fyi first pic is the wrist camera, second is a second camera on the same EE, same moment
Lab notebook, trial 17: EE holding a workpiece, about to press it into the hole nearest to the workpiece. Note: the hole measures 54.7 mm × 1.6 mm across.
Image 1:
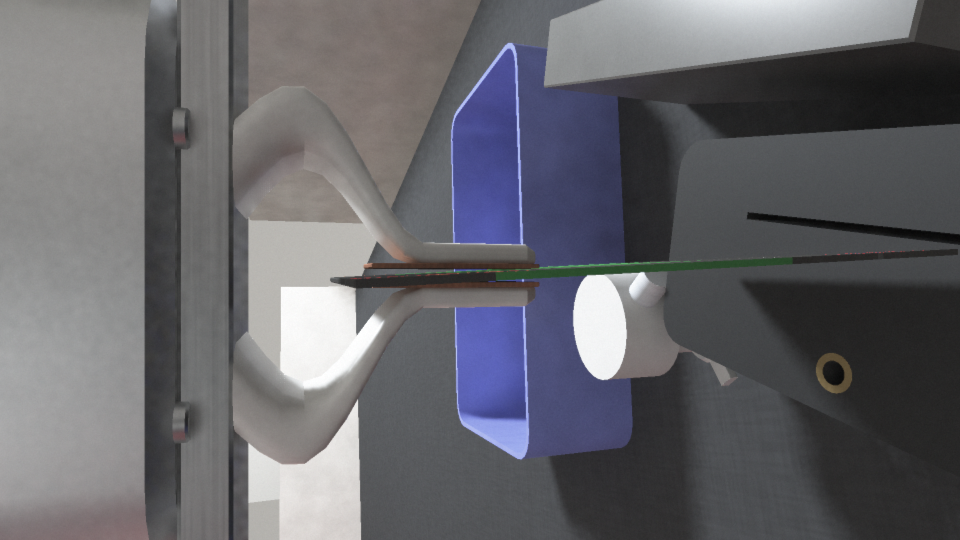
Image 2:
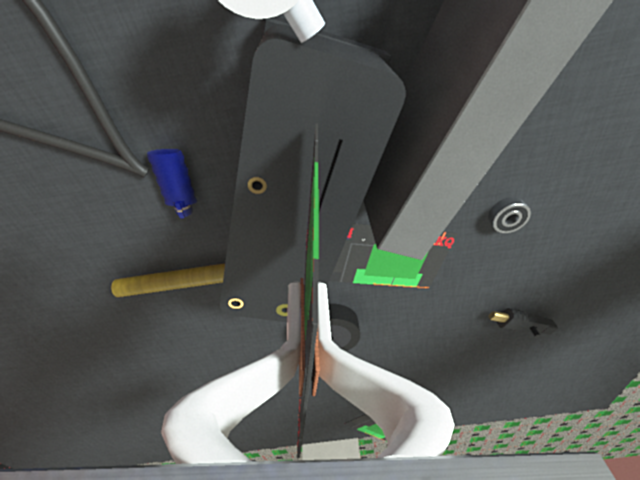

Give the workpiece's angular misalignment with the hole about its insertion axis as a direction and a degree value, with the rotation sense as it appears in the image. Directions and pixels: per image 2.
anticlockwise 10 deg
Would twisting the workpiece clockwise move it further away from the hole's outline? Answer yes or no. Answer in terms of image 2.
No
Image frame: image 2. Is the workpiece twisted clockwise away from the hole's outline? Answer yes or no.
No
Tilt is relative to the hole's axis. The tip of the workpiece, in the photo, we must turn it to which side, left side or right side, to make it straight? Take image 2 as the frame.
left
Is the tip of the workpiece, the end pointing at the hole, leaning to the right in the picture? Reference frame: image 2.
Yes
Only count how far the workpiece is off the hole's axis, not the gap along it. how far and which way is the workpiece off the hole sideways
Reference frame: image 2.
4.0 mm left
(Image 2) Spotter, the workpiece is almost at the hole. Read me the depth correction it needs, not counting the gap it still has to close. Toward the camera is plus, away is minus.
-7.9 mm
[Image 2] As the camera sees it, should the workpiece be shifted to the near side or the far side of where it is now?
the far side
